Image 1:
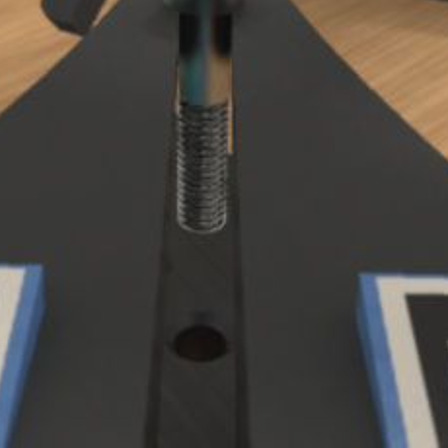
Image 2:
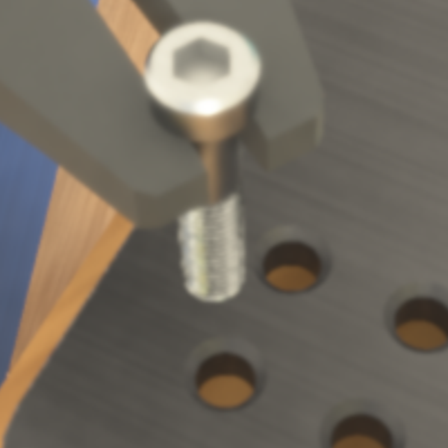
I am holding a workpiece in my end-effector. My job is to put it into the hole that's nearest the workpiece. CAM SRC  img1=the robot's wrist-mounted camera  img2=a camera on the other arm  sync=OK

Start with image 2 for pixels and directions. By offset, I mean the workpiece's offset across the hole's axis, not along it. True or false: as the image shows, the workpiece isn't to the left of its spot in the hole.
False

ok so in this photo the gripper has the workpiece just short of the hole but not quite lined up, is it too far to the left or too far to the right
too far to the left

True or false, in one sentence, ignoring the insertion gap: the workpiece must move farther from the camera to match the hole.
False, it must not move farther from the camera.
